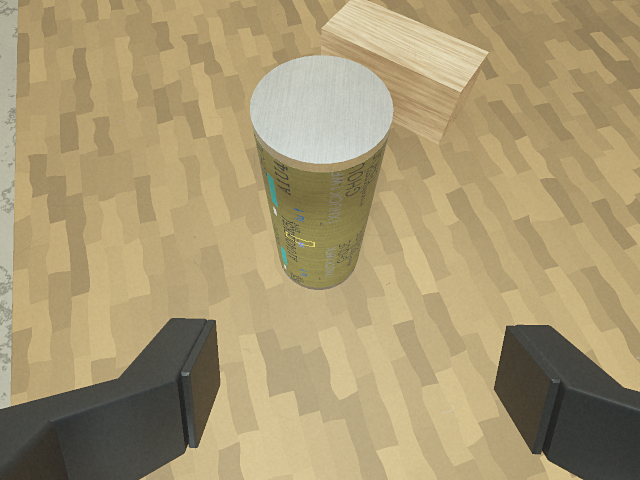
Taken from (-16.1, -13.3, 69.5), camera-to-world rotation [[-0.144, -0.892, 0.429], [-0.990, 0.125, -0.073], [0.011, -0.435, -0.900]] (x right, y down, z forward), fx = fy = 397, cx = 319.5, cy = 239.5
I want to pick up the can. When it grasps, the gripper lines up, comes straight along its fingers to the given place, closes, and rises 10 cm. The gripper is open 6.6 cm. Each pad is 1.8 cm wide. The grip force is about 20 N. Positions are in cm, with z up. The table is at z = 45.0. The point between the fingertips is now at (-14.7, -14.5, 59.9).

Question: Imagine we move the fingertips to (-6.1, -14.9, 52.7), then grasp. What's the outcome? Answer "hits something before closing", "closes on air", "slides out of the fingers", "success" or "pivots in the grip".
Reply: success

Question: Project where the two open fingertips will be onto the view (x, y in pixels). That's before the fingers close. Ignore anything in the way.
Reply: (252, 200) and (386, 203)

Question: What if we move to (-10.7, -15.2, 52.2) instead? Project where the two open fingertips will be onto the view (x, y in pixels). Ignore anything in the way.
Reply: (266, 292) and (412, 295)

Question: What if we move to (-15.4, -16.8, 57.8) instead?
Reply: (317, 380) and (554, 385)

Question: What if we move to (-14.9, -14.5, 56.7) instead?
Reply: (241, 377) and (458, 381)

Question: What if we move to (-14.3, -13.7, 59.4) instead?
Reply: (188, 345) and (453, 350)

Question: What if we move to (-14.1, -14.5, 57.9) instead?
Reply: (233, 345) and (463, 349)

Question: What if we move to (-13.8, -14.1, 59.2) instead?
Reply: (204, 323) and (459, 328)

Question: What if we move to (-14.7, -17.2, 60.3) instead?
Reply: (330, 332) and (615, 338)
